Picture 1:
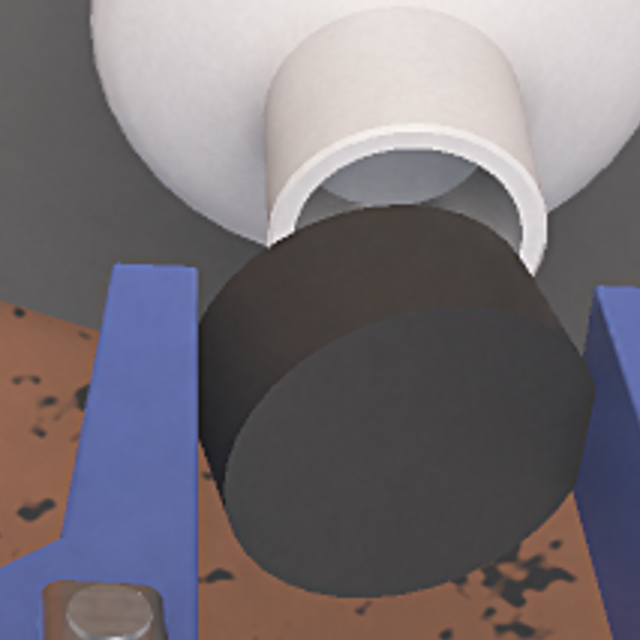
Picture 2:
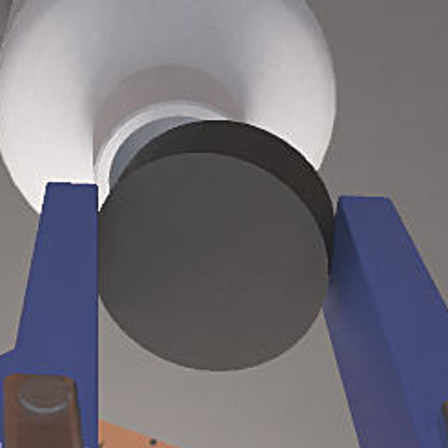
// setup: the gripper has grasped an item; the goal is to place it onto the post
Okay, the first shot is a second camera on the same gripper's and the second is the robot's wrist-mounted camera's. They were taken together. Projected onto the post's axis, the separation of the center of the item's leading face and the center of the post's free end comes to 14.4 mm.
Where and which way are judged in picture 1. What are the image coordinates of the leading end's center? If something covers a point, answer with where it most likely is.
(360, 351)
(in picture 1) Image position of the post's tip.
(406, 241)
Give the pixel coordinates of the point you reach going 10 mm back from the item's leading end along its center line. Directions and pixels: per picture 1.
(402, 437)
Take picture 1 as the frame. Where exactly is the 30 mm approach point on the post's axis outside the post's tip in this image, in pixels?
(437, 500)
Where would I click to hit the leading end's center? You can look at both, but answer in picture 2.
(221, 224)
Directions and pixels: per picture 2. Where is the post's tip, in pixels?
(177, 180)
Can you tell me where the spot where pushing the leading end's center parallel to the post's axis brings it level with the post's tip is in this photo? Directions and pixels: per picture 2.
(210, 183)
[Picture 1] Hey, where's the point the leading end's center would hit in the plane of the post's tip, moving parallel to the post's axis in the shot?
(350, 237)
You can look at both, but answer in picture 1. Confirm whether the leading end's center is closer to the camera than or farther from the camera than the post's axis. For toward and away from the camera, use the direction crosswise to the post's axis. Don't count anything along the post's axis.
closer
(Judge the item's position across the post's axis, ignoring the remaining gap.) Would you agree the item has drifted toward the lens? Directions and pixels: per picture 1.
Yes
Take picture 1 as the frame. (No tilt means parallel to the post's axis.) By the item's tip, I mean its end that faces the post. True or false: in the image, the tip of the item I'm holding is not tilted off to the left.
False
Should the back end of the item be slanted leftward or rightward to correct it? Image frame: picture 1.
It should be slanted leftward.
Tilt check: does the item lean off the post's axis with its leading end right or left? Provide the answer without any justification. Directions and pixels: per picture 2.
right
